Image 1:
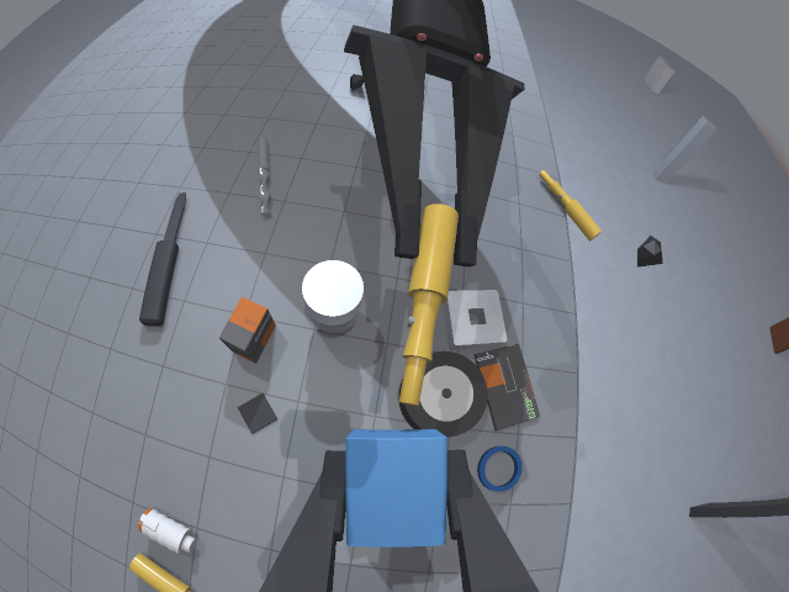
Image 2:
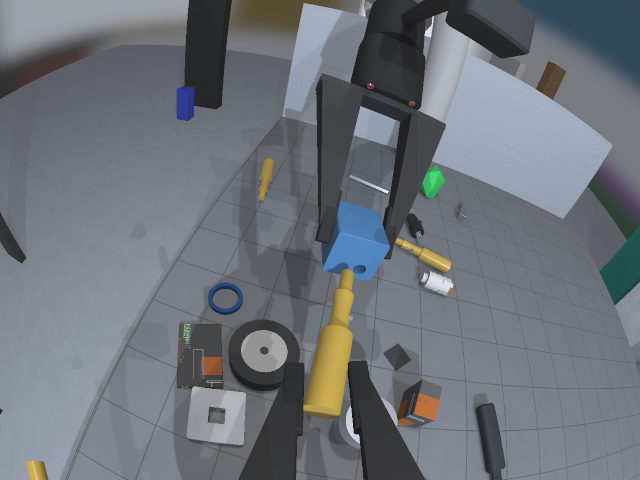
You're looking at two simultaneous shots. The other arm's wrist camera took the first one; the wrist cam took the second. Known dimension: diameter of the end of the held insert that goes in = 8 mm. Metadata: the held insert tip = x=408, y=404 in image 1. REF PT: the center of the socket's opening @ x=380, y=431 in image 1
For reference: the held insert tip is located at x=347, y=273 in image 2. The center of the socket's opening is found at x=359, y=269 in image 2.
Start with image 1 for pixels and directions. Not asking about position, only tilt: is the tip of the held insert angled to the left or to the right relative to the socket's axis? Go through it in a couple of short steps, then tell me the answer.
Tip at x=408, y=404
50 mm back along its center line: x=429, y=287
If it were straight, that would be at x=407, y=282
The difference has a component of 22.5 px to the right
At about 2.35 px/mm, that's 22.5 / 2.35 = 9.6 mm
Its tail end leans asin(9.6 / 50) = 11° that way, so its tip points to the left
Final answer: Left
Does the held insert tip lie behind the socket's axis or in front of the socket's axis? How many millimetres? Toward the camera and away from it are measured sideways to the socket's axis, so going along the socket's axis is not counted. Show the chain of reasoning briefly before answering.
Image 1: tip at x=408, y=404, socket at x=380, y=431
Image 2: tip at x=347, y=273, socket at x=359, y=269
Let g be the gap along the axis, d the offset away from image 1's camera, and s the offset to the right in image 1
s ≈ 11.4 mm
In image 1 it looks 10.8 mm out along the axis: 0.99 g + 0.1 d = 10.8
In image 2 it looks -7.6 mm across the axis (right is positive): -0.54 d - 0.84 s = -7.6
Solving: g = 11.3 mm, d = -3.7 mm
Final answer: In front, 3.7 mm
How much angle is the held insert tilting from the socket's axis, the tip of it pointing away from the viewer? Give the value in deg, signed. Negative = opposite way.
-5
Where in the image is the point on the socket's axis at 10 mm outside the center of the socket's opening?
x=380, y=407
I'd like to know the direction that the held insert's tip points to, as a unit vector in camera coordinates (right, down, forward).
[-0.19, 0.92, -0.34]
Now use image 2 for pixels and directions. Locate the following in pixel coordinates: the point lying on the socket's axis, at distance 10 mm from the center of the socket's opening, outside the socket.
x=361, y=280
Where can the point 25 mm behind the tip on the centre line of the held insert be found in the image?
x=341, y=304
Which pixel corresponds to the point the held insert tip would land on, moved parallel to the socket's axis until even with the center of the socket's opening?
x=345, y=261
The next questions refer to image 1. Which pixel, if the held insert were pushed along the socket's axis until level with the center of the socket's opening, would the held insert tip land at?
x=408, y=432
